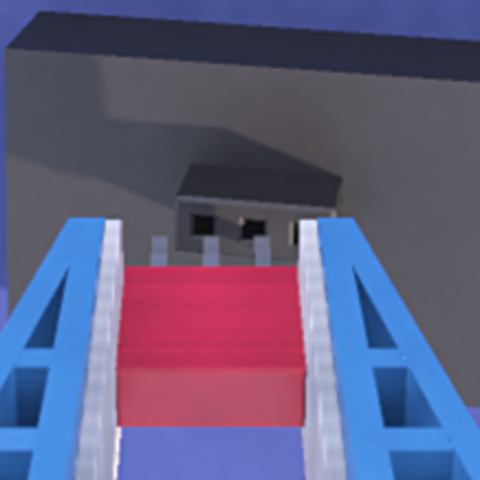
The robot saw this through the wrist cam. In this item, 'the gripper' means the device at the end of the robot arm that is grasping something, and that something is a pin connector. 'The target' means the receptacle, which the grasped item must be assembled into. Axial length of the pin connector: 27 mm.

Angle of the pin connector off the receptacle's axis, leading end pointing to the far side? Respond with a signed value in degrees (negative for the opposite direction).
-3.0

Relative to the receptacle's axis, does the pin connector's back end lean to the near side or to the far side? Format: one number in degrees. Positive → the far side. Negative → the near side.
3.0

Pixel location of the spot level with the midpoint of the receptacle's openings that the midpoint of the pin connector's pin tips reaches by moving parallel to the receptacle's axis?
(212, 239)

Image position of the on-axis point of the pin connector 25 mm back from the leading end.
(210, 387)

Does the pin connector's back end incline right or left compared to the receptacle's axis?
right

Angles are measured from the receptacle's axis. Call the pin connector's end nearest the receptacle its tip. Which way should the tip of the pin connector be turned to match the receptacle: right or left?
Right

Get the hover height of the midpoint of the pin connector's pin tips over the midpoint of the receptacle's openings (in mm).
1.1 mm

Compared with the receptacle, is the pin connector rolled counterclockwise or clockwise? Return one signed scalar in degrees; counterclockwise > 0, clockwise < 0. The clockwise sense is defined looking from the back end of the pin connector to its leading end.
1.1

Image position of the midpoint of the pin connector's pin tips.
(210, 243)

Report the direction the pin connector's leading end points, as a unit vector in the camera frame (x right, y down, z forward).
[0.00, -0.39, 0.92]

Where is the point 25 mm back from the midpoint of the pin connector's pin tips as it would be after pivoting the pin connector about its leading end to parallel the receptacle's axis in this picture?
(167, 360)

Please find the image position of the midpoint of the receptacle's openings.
(253, 231)

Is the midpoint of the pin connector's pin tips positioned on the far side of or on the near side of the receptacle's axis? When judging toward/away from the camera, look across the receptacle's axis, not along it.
far side

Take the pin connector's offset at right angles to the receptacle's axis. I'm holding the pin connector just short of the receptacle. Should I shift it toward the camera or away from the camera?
I should shift it toward the camera.
